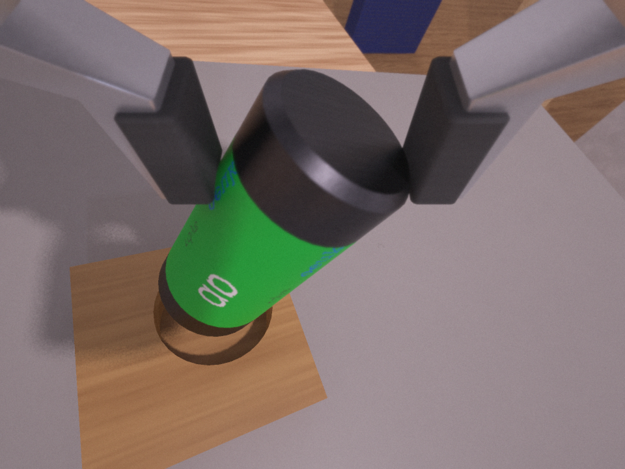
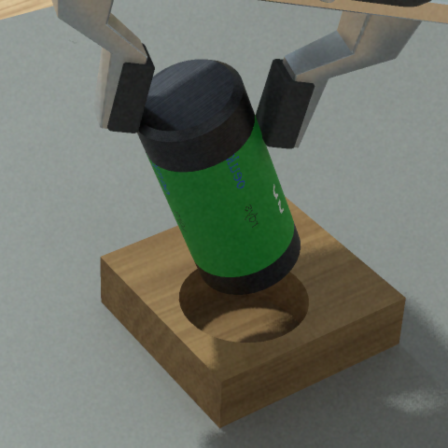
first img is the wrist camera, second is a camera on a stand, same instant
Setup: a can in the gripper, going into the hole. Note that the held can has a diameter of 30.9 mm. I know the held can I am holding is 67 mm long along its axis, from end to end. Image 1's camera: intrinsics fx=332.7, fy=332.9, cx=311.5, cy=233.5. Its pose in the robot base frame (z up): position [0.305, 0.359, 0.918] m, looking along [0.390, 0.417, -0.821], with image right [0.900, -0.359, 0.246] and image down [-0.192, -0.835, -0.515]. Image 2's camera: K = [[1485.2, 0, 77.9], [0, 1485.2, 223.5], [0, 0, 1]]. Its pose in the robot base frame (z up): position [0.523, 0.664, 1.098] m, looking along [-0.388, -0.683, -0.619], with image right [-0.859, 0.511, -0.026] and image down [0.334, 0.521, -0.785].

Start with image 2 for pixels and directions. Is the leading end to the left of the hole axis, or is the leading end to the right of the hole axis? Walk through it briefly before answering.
Leading end at [250, 258], hole at [243, 298]
Gap along the axis ≈ 15.5 mm
Pushed straight in, it lands at [248, 297]
Its miss has a component of 4.4 px to the right
Scale that way ≈ 3.37 px/mm
Offset = 4.4 / 3.37 = 1.3 mm
So: right
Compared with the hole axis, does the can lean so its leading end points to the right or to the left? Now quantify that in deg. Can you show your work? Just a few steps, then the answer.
Leading end at [250, 258]
50 mm back along its center line: [202, 139]
If it were straight, that would be at [259, 116]
The difference has a component of 54.8 px to the left
At about 3.71 px/mm, that's 54.8 / 3.71 = 14.8 mm
Its tail end leans asin(14.8 / 50) = 17° that way, so its leading end points to the right
So: 17° right
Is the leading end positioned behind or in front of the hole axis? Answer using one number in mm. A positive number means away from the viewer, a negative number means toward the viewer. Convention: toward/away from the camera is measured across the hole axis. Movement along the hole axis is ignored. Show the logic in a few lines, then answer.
Image 2: leading end at [250, 258], hole at [243, 298]
Image 1: leading end at [211, 287], hole at [215, 305]
Let g be the gap along the axis, d the offset away from image 2's camera, and s the offset to the right in image 2
s ≈ 1.3 mm
In image 2 it looks 12.0 mm out along the axis: 0.75 g + 0.66 d = 12.0
In image 1 it looks 5.3 mm out along the axis: 0.33 g - 0.87 d + 0.37 s = 5.3
Solving: g = 15.7 mm, d = 0.4 mm
So: 0.4
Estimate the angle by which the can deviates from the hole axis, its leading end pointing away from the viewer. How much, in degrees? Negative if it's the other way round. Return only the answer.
10
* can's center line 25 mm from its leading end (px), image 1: [246, 247]
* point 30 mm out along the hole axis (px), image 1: [216, 266]
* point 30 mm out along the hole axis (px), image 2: [248, 219]
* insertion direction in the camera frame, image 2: [0.03, 0.79, 0.62]
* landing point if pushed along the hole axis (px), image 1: [211, 304]
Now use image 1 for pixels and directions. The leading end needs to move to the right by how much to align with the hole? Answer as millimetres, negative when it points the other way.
1.4
